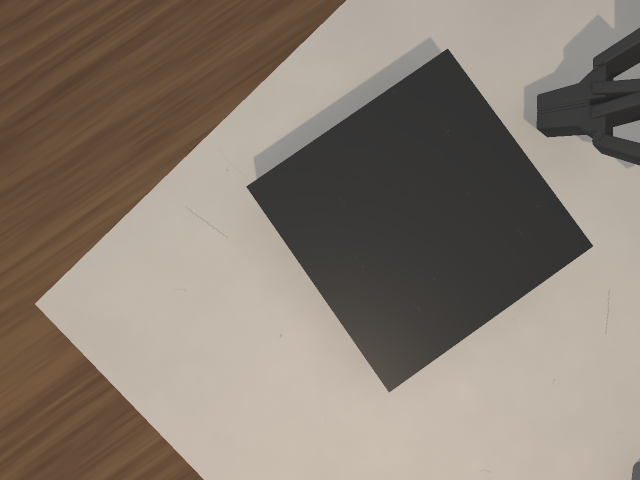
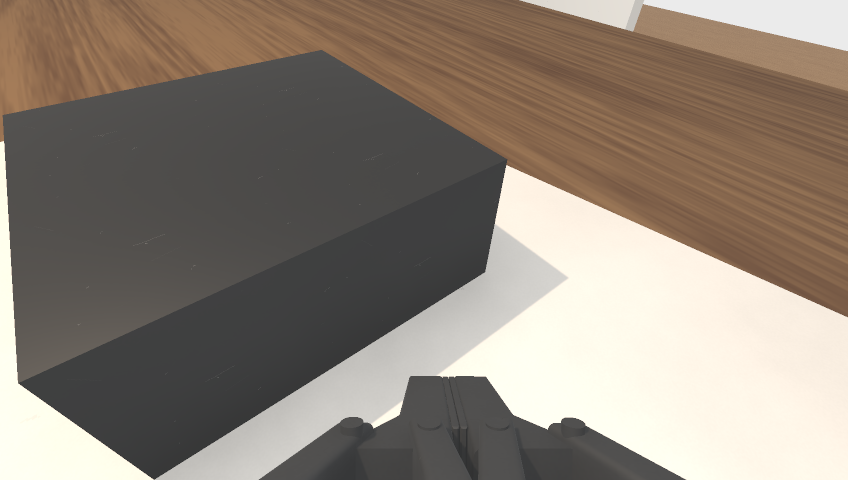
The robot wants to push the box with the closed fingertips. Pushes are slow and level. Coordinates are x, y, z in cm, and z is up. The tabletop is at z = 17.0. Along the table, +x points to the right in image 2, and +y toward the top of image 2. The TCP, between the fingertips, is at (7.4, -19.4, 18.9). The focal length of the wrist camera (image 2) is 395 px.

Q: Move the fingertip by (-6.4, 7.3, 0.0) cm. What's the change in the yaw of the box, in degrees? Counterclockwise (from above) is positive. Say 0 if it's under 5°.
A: 0

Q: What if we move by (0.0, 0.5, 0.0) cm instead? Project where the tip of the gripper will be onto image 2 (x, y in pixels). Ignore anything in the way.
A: (446, 396)

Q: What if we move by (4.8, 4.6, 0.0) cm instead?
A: (571, 291)

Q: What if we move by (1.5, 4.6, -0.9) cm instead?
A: (479, 303)
